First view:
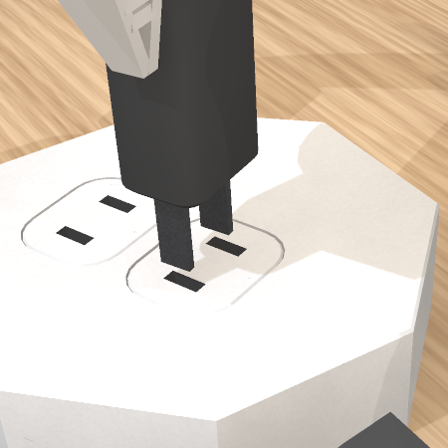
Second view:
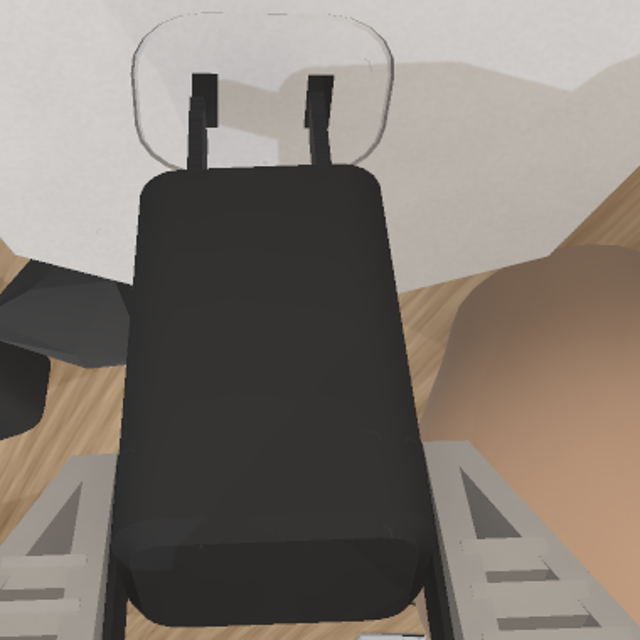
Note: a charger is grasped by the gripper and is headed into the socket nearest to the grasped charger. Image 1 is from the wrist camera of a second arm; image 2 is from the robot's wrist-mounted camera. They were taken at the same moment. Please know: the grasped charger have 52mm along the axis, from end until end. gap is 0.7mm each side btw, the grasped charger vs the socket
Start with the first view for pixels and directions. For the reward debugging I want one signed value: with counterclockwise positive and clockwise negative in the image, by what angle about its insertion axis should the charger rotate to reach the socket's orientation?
-3°

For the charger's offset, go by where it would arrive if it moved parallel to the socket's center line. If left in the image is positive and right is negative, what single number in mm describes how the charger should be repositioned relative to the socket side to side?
-1 mm

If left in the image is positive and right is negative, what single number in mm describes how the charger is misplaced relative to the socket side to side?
+1 mm

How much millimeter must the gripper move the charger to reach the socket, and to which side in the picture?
1 mm to the right
